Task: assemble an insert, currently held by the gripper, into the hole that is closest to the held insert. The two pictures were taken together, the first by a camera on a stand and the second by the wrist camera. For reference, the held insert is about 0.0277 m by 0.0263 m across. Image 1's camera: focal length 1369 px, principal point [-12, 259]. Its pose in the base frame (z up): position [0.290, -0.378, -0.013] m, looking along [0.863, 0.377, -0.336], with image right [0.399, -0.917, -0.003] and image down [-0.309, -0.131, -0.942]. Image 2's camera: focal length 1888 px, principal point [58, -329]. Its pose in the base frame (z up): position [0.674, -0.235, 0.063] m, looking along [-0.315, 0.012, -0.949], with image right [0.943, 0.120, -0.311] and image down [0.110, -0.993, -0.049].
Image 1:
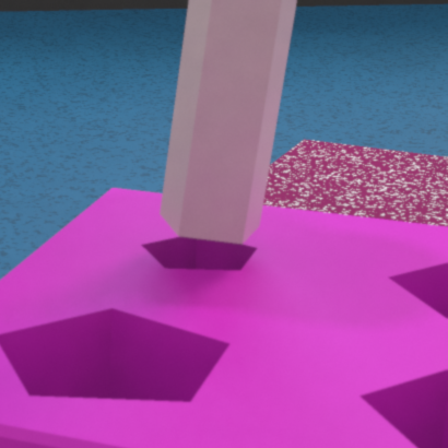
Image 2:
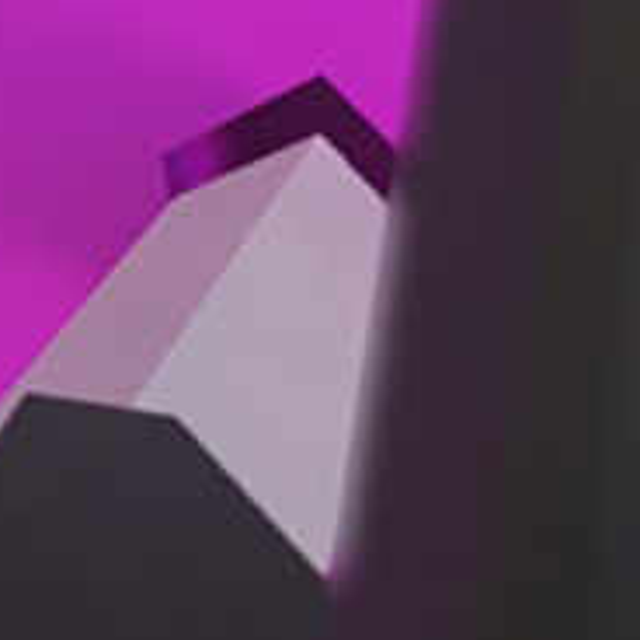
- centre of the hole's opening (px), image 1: [200, 252]
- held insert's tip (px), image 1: [209, 225]
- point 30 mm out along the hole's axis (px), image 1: [205, 147]
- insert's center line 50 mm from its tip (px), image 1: [236, 46]
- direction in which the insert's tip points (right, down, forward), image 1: [-0.08, 0.93, 0.37]
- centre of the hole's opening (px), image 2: [302, 233]
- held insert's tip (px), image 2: [299, 273]
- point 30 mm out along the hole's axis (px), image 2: [240, 310]
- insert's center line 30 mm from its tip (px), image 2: [230, 392]
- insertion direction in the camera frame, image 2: [0.31, 0.05, 0.95]
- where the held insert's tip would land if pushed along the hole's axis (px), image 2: [313, 254]
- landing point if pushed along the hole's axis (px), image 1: [208, 251]
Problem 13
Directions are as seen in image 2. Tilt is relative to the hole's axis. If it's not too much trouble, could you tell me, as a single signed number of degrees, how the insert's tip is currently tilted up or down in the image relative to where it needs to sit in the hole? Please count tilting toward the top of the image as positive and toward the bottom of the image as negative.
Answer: +5°
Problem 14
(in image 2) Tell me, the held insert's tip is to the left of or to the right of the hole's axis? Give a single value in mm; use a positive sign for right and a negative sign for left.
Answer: 1.1
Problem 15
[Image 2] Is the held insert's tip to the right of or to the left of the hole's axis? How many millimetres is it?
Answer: right, 1.1 mm
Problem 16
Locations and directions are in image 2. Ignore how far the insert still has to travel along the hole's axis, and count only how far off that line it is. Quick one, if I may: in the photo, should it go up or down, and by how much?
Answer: Up, 2.1 mm
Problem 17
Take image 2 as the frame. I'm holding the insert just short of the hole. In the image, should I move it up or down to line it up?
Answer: up
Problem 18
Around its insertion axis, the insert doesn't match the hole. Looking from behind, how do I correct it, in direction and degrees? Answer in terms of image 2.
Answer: Counter-clockwise by 2°
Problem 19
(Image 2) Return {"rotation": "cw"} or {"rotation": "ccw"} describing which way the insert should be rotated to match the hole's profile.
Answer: {"rotation": "ccw"}
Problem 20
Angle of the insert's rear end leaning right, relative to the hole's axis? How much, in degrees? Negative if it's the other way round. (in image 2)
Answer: -1
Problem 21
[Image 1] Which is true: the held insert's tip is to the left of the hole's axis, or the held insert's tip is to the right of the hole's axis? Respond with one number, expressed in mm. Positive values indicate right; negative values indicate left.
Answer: 2.2
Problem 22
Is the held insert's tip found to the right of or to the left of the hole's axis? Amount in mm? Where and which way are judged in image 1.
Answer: right, 2.2 mm
